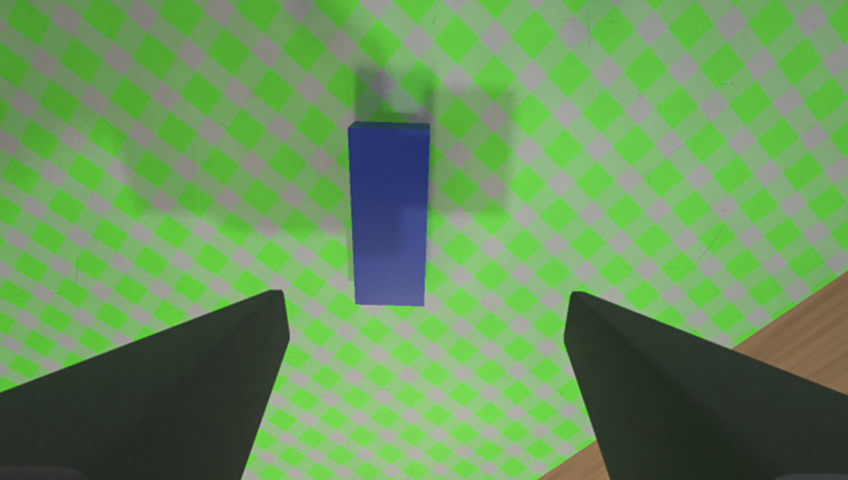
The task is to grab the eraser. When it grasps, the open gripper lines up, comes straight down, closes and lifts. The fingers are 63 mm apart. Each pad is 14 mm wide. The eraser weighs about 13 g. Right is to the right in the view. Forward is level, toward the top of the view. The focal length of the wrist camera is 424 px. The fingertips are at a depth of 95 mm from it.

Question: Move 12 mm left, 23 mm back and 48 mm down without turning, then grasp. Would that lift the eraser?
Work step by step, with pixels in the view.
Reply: Open fingertips: (303, 292) and (483, 293)
Their height above the table: 5 mm
Way in: clear.
The fingers overlap it by 8 mm from their tips.
Width at the pads: 22 mm
Once gripped, the pads press on it head-on.
Weight: about 13 g
Center of mass: (390, 217), 27 mm horizontally from the middle of where it's gripped
The pads can hold that.
Answer: Yes.

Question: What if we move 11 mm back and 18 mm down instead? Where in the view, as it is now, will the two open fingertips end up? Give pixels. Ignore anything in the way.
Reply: (312, 311) and (540, 312)

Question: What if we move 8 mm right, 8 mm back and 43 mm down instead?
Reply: (354, 260) and (547, 261)

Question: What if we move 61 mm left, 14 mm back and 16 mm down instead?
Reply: (91, 323) and (320, 325)

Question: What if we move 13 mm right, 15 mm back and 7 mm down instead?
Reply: (355, 349) and (603, 351)

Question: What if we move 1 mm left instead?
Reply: (281, 313) and (561, 315)

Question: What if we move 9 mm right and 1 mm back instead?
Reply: (326, 317) and (604, 319)

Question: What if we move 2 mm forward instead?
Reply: (286, 306) and (567, 308)
